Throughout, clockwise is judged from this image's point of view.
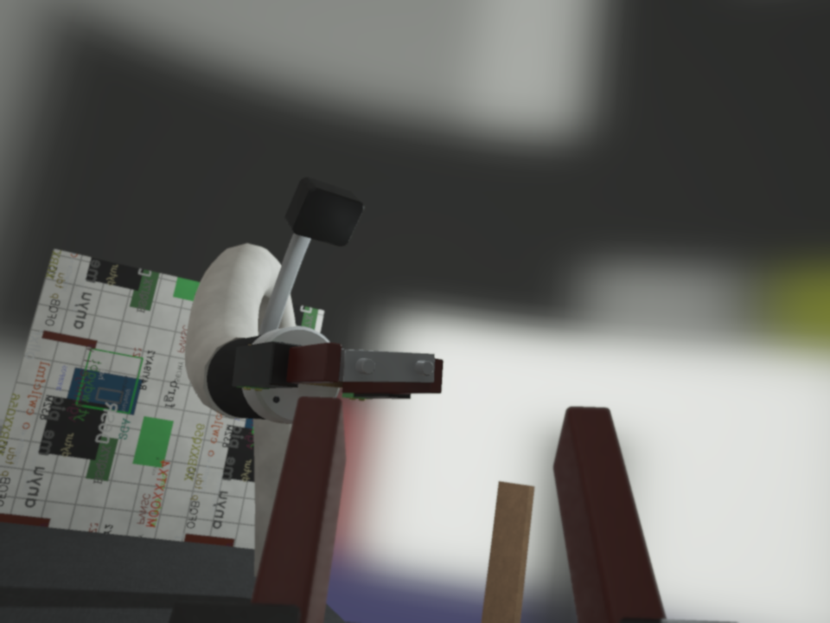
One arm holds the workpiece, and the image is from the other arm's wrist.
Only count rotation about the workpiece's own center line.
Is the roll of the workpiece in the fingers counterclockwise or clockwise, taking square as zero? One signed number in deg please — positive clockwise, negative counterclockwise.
-5

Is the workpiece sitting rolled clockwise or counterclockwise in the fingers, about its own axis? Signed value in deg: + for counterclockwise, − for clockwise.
5
